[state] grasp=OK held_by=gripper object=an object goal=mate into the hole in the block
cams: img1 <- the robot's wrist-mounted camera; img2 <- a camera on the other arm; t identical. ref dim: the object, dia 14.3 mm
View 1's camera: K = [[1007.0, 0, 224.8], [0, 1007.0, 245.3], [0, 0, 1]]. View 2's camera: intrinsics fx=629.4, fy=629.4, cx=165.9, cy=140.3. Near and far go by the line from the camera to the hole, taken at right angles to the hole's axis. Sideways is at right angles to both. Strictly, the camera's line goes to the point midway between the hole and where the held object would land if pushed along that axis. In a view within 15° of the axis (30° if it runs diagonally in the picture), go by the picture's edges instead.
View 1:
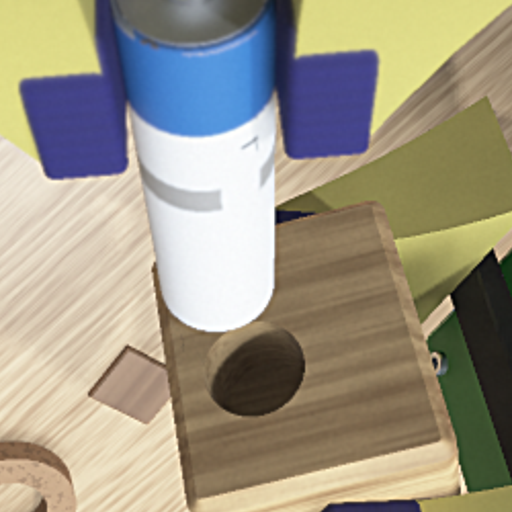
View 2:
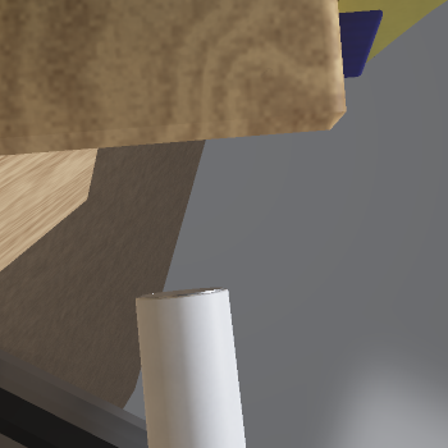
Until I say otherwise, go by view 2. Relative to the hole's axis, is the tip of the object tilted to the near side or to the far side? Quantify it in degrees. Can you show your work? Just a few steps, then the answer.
Tip at (181, 291)
20 mm back along its center line: (195, 430)
If it were straight, that would be at (191, 421)
The difference has a component of 11.0 px to the near side
At about 3.0 px/mm, that's 11.0 / 3.0 = 3.7 mm
Its rear end leans asin(3.7 / 20) = 11° that way, so its tip points to the far side
Answer: far side, 11°
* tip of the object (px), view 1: (217, 282)
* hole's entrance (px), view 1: (254, 368)
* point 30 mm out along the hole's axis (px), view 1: (205, 266)
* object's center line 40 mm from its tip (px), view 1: (198, 68)
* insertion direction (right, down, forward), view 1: [0.22, 0.51, 0.83]
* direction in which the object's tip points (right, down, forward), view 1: [0.04, 0.53, 0.85]
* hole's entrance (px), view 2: (180, 141)
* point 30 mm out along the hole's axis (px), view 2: (196, 335)
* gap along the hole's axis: 23.1 mm
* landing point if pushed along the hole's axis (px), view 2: (169, 142)
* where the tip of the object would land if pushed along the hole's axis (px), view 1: (252, 357)
